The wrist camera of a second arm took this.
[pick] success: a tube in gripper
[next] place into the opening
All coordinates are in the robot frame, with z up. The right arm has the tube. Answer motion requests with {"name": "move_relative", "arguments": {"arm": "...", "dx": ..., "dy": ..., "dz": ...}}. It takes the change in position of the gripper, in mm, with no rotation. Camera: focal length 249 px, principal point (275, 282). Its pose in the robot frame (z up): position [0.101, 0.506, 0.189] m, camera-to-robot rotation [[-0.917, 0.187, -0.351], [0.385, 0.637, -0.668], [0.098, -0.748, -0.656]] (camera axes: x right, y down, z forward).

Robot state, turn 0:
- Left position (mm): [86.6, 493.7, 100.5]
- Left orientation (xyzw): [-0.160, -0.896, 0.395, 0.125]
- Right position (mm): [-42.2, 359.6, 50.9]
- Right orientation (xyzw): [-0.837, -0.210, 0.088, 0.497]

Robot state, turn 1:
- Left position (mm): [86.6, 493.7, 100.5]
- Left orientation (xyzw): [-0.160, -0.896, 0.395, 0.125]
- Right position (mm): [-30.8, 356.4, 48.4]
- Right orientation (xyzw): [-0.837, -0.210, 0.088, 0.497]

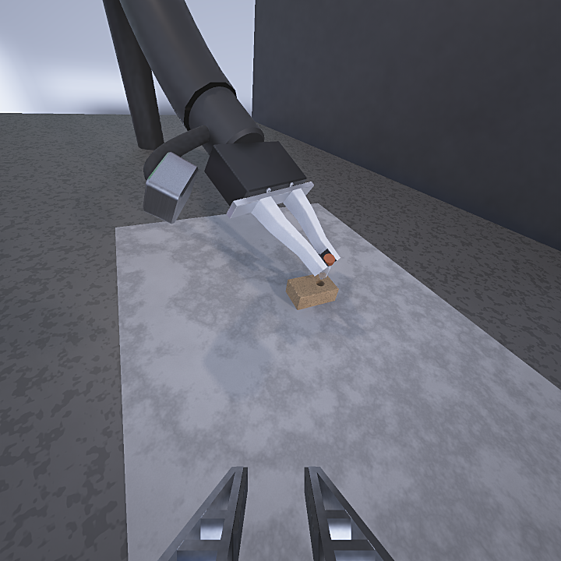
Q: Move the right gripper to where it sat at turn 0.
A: {"name": "move_relative", "arguments": {"arm": "right", "dx": -11.4, "dy": 3.2, "dz": 2.5}}
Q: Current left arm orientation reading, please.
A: [-0.160, -0.896, 0.395, 0.125]
